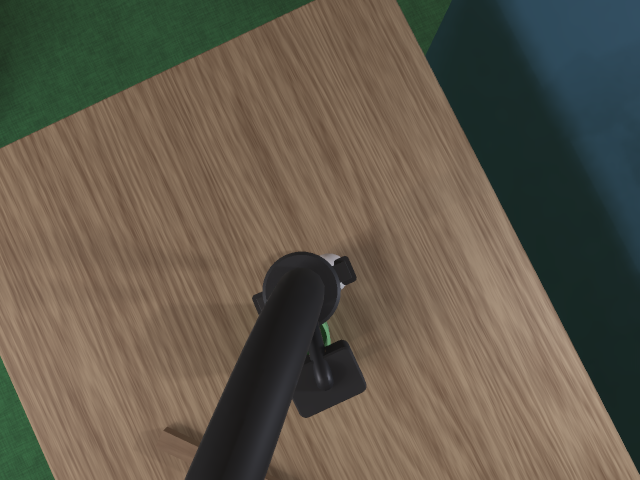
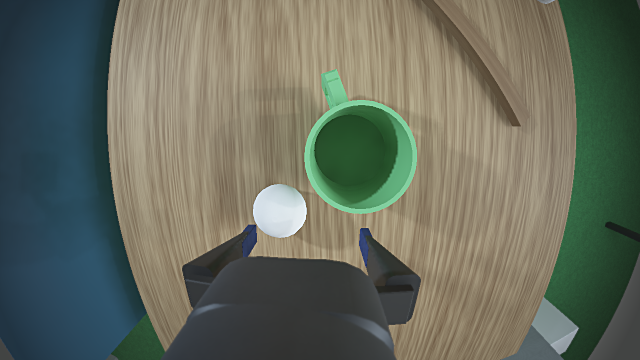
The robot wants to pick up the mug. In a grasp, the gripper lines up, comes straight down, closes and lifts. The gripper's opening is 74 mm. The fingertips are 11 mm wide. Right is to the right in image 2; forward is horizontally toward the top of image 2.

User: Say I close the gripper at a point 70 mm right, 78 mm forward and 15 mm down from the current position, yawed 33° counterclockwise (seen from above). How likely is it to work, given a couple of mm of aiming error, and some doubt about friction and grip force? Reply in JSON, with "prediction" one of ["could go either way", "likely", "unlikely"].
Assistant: {"prediction": "likely"}
